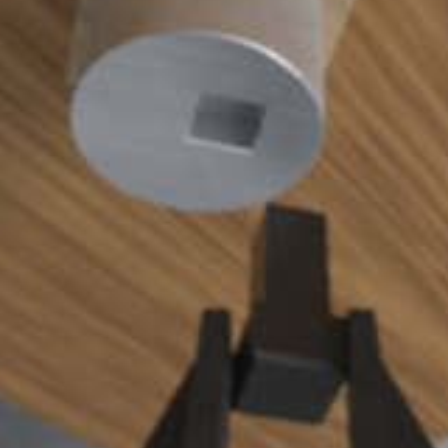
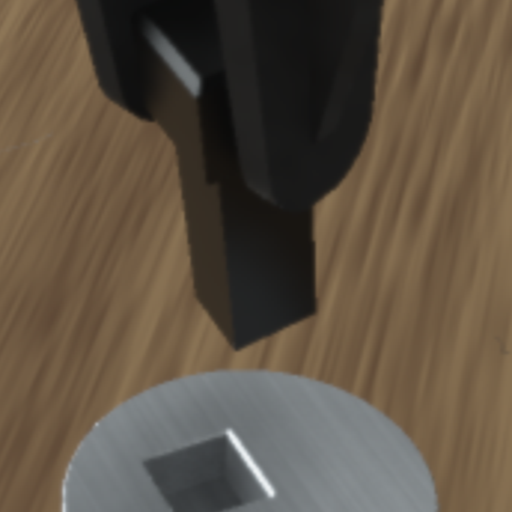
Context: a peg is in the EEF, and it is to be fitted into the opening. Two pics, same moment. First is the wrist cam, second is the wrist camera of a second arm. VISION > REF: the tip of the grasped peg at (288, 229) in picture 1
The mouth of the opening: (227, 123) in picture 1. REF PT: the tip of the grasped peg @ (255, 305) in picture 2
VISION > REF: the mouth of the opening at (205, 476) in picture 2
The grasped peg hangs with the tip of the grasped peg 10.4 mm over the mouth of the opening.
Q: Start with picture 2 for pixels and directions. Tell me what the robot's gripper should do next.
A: Tilt the peg's back end 8° right and 7° away from the camera, pivoting on its tip. Move the peg 4.6 mm left and 21.3 mm toward the camera. Then slide it straight in.
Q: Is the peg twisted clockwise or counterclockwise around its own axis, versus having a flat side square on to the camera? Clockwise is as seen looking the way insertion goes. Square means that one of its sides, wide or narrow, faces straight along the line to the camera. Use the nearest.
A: counterclockwise
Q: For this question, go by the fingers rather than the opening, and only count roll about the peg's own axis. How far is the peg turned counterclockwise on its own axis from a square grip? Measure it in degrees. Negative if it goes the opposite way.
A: -16
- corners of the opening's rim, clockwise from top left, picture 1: (201, 93), (268, 107), (251, 152), (187, 139)
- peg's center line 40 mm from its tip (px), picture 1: (288, 393)
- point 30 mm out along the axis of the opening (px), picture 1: (216, 253)
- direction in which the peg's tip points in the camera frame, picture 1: [0.00, -0.66, 0.75]
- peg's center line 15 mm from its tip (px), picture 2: (247, 211)
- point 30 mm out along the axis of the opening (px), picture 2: (218, 277)
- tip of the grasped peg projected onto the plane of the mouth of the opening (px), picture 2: (249, 368)
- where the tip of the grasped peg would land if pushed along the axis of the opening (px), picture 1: (289, 189)
